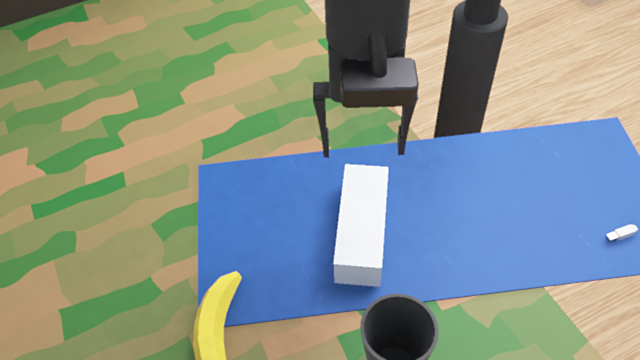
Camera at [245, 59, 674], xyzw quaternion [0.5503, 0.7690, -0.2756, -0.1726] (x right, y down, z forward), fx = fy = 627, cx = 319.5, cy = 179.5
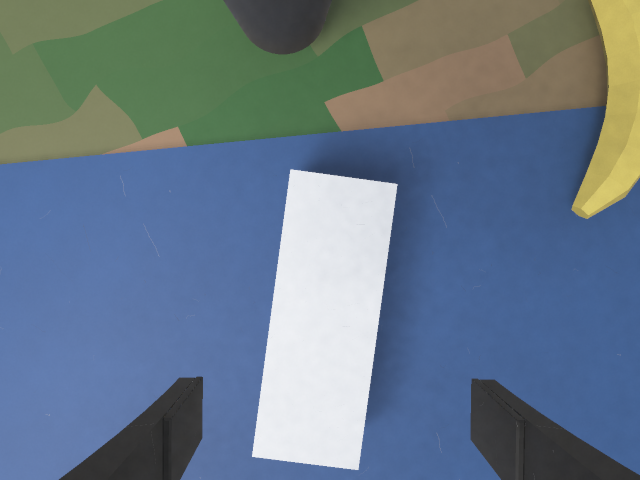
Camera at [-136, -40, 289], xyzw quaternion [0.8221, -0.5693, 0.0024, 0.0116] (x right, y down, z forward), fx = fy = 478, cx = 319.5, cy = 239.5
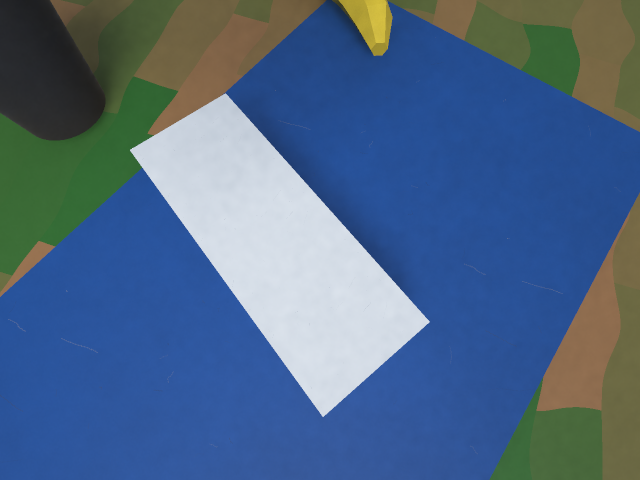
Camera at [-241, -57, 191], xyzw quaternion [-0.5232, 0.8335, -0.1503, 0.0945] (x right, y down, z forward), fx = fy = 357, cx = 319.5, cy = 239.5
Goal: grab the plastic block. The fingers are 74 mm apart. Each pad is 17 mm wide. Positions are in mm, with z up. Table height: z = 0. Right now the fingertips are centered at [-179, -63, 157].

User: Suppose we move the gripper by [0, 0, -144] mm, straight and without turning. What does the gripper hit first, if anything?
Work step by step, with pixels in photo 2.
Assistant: Path of the gripper's tip: [337, 407] to [323, 316]
Height above the table: 157 mm to 13 mm
Nothing is in the way.
Answer: Nothing
